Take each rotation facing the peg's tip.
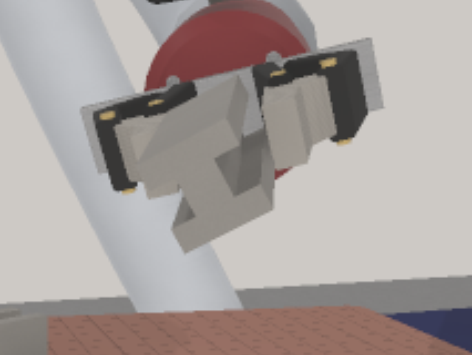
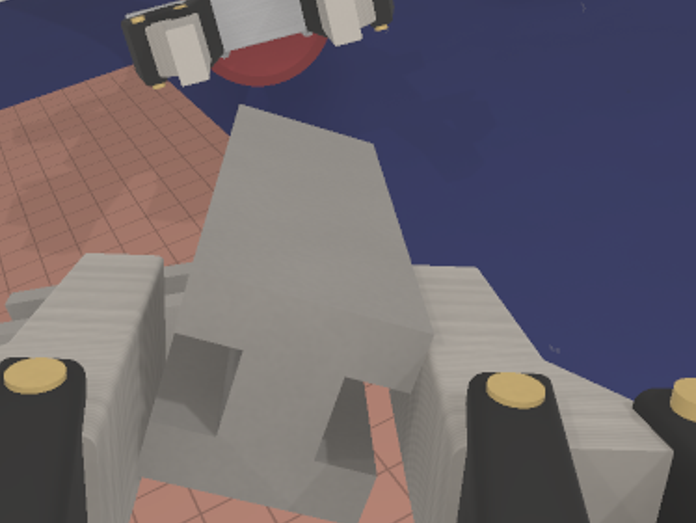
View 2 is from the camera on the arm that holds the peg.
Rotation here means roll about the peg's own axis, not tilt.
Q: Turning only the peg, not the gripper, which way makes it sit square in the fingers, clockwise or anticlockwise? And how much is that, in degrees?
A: clockwise, 14°
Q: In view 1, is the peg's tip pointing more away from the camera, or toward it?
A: toward
